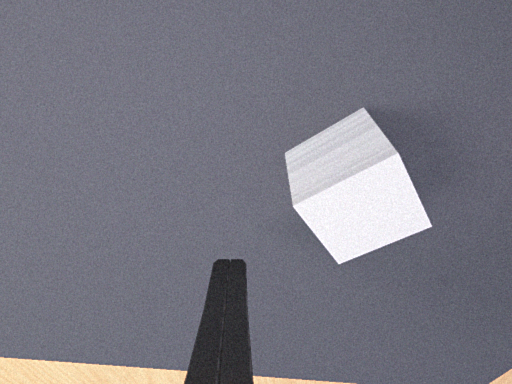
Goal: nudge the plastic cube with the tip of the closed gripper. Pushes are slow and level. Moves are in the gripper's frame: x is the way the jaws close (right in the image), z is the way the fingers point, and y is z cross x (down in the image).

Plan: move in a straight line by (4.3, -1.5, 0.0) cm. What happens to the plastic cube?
It slides, and turns counterclockwise by about 40° (seen from above).

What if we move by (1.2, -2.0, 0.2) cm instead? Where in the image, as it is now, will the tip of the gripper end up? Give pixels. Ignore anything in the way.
(267, 214)

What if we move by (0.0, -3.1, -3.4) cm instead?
(209, 296)

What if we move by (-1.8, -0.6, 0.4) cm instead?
(179, 241)
